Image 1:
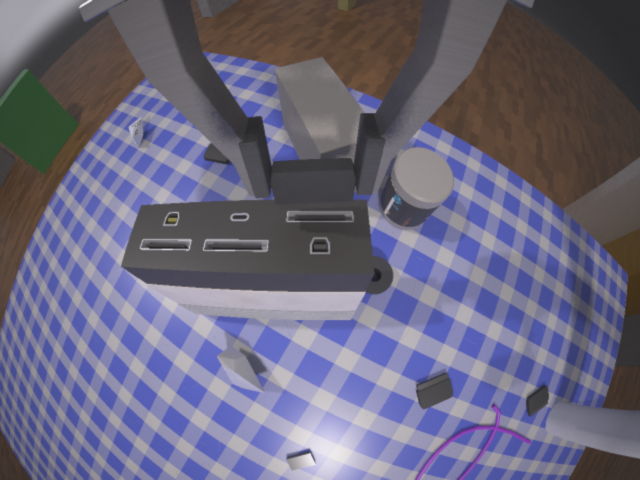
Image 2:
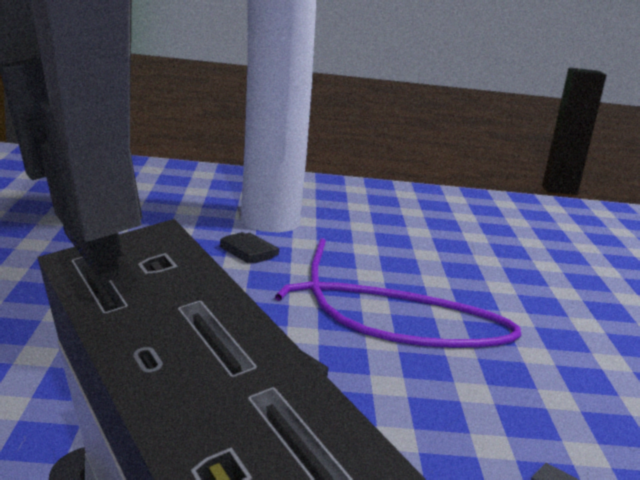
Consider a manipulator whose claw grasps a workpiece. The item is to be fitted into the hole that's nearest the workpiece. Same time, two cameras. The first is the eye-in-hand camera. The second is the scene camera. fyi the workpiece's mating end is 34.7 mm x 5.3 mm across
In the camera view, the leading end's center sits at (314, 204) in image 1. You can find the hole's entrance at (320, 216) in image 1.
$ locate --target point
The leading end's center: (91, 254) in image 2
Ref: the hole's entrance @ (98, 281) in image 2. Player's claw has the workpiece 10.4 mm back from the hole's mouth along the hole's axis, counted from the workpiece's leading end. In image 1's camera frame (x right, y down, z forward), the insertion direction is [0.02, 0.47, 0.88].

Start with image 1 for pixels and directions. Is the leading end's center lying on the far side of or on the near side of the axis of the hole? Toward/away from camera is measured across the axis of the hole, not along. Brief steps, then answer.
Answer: Image 1: leading end at (314, 204), hole at (320, 216)
Image 2: leading end at (91, 254), hole at (98, 281)
Let g be the gap along the axis, d the offset away from image 1's camera, and s the offset to the right in image 1
s ≈ -2.9 mm
In image 1 it looks 6.2 mm out along the axis: 0.55 g + 0.84 d + 0.02 s = 6.2
In image 2 it looks 7.8 mm out along the axis: 0.88 g - 0.09 d + 0.47 s = 7.8
Solving: g = 10.5 mm, d = 0.6 mm
So: far side

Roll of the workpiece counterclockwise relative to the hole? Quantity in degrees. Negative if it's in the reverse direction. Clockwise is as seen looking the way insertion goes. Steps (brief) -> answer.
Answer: Across its leading end, its midline runs from (280, 205) to (348, 203)
Matched to the hole, that would run from (280, 204) to (348, 204)
So it's rolled about 2° counterclockwise
So: 2
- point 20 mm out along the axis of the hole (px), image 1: (320, 193)
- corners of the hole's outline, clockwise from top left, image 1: (288, 212), (352, 212), (352, 221), (287, 221)
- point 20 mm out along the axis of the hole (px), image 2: (84, 219)
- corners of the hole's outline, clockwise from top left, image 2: (73, 260), (91, 254), (126, 306), (105, 312)
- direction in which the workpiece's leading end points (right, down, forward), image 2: [0.05, 0.88, 0.47]
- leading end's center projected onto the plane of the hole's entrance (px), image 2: (98, 286)
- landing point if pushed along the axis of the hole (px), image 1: (314, 215)
